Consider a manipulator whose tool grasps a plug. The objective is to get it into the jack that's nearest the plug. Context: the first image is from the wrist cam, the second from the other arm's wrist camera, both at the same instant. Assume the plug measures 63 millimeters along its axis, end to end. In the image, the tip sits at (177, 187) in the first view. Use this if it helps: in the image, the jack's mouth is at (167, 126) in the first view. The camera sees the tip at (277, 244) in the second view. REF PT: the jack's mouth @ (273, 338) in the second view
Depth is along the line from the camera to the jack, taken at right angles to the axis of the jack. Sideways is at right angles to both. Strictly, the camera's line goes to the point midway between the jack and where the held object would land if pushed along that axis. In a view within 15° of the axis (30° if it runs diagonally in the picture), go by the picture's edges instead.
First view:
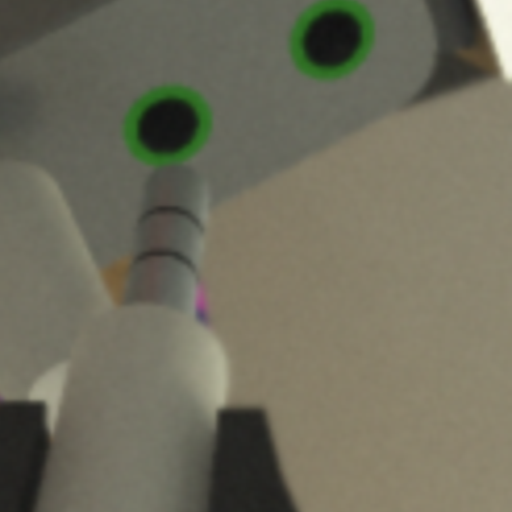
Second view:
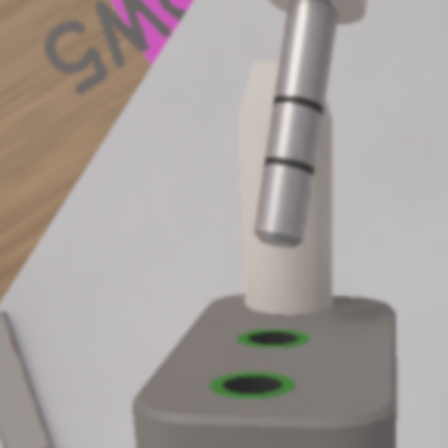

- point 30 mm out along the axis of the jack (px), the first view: (260, 277)
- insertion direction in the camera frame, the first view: [-0.36, -0.54, 0.76]
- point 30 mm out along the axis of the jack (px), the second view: (267, 87)
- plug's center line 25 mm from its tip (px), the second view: (308, 43)
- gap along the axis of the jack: 11.6 mm
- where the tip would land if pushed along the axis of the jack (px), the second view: (279, 333)
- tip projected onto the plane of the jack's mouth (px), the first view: (145, 133)

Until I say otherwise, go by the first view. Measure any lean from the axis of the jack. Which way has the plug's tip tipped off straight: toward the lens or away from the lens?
Away from the lens, by 9°.

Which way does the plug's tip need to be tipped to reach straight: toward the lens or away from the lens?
Toward the lens, by 9°.

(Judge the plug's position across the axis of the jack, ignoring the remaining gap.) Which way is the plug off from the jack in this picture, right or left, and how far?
Left, 2.3 mm

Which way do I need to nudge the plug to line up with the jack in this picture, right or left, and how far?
Right, 2.3 mm

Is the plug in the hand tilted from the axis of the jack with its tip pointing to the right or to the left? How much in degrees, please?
right, 18 deg

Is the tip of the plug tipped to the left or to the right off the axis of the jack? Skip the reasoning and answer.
right
